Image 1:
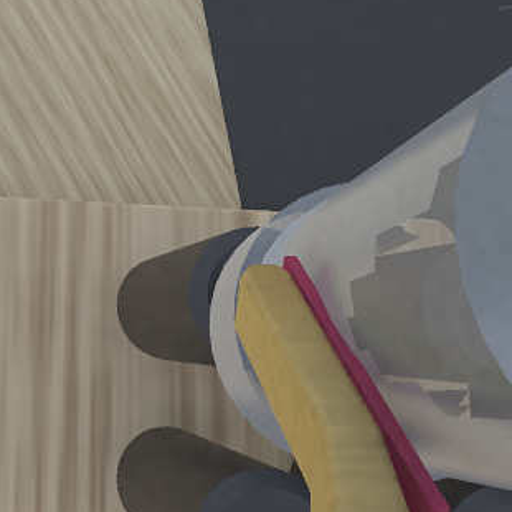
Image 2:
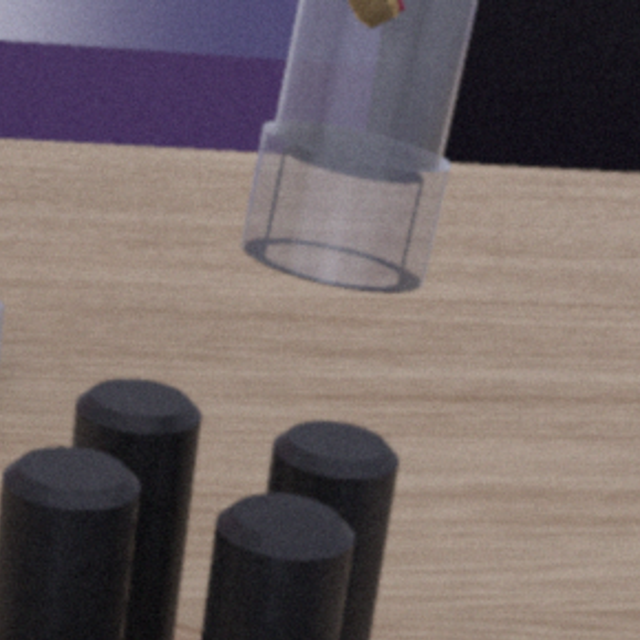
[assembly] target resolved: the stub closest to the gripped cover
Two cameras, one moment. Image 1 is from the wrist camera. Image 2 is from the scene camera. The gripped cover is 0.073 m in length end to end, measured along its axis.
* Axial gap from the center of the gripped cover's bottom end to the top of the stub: 26.4 mm
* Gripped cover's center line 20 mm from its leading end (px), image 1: [391, 324]
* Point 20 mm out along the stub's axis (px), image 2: [357, 312]
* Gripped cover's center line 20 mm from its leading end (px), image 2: [361, 128]
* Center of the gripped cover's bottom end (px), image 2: [332, 264]
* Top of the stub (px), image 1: [265, 298]
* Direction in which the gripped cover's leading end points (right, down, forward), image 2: [-0.21, 0.92, 0.32]

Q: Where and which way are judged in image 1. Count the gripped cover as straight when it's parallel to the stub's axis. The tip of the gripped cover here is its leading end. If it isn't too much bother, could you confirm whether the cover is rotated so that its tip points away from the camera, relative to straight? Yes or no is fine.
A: Yes

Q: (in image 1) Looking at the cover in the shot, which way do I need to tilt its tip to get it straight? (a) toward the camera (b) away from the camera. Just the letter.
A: a

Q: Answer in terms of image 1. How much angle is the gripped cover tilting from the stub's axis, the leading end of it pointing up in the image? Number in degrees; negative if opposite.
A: -3

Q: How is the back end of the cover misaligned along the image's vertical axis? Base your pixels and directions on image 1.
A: Tilted up
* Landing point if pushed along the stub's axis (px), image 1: [267, 334]
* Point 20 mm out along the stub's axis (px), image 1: [314, 293]

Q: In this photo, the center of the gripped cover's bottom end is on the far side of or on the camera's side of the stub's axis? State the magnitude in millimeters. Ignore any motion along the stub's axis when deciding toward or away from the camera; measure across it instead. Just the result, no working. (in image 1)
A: 0.3 mm to the camera's side
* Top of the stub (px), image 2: [337, 440]
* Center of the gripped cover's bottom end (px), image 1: [337, 335]
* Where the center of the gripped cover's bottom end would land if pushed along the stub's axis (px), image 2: [307, 434]
